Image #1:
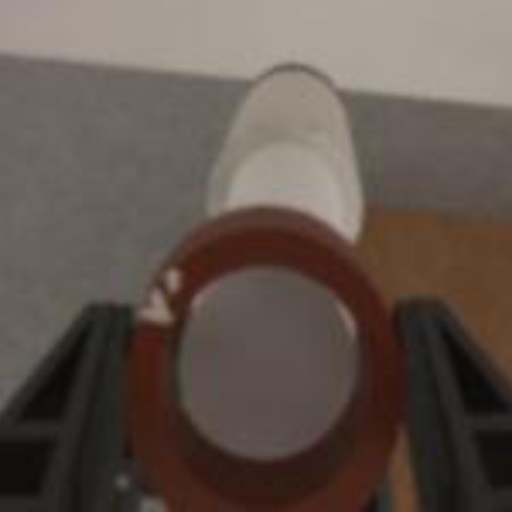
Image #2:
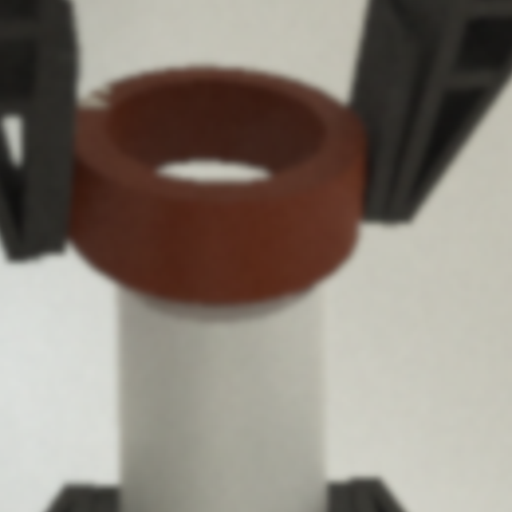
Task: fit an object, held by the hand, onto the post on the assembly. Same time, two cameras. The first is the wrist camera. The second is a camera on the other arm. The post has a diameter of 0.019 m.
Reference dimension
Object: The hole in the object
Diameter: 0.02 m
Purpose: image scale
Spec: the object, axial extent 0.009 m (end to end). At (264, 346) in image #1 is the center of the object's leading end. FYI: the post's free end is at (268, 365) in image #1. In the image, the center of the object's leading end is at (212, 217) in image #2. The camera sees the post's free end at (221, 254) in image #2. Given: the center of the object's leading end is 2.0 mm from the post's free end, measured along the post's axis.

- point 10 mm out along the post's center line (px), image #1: (263, 411)
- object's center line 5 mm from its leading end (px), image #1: (264, 367)
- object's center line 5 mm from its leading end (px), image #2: (214, 164)
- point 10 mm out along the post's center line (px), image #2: (220, 146)
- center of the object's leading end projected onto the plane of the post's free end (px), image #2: (212, 238)
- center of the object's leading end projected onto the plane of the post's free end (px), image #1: (265, 338)
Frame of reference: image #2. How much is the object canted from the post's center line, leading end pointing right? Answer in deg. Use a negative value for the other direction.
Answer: -3
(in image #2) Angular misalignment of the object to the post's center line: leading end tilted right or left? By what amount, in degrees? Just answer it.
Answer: 3 degrees left
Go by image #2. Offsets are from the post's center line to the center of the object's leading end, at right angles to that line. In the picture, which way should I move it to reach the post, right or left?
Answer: right
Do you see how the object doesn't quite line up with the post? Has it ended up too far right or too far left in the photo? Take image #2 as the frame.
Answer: It's ended up too far left.
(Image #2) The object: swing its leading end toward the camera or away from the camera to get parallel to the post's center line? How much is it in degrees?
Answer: 1 degree away
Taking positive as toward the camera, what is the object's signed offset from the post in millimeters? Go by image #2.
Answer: -2.4 mm
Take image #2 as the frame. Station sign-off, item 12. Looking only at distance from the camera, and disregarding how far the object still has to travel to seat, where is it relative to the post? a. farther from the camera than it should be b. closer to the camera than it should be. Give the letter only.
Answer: a
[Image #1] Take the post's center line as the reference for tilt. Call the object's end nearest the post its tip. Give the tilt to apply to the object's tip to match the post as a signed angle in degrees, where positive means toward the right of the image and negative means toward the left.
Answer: +3°
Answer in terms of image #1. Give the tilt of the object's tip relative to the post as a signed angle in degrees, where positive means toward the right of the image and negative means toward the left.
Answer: -3°
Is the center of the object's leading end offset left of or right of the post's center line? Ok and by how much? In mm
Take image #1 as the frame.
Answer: 0.6 mm left
